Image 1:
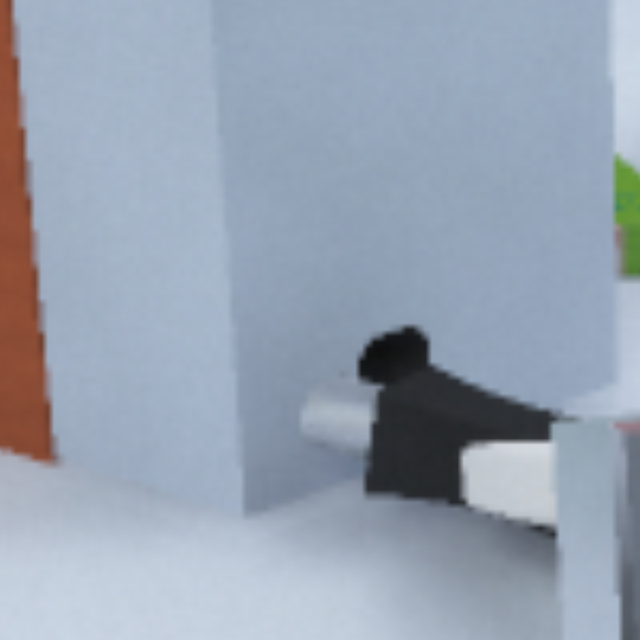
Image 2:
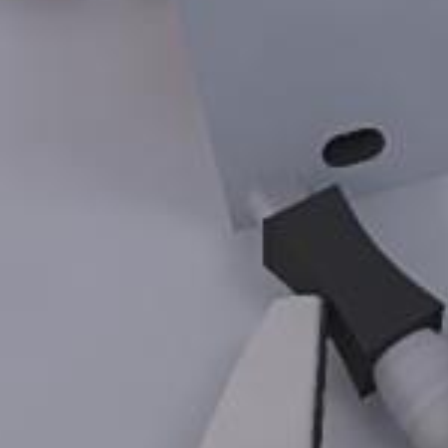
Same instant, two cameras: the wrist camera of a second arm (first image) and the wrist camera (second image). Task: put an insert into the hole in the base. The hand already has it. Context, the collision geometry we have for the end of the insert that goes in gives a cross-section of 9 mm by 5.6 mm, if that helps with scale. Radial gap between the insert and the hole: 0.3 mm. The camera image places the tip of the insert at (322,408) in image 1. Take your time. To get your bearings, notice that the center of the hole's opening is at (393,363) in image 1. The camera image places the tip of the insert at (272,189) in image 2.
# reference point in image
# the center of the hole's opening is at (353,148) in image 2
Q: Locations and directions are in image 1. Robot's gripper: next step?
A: Tilt the insert's back end 22° toward the viewer, pivoting on its tip. Turn it 6° anticlockwise, as seen from its back end. Shift the insert 5.7 mm toward the top of the picture and 11.6 mm away from the viewer. Then guide it straight in.

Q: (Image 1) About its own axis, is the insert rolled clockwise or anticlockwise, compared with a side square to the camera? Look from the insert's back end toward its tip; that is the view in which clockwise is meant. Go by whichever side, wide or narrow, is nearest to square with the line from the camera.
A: Anticlockwise
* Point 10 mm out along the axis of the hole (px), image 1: (471,383)
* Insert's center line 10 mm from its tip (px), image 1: (423,435)
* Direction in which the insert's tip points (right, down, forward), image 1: [-0.88, -0.31, 0.37]
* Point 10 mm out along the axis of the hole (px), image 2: (371,192)
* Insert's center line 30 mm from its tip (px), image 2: (400,349)
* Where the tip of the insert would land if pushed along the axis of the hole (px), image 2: (268,172)
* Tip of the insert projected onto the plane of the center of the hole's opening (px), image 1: (294,400)
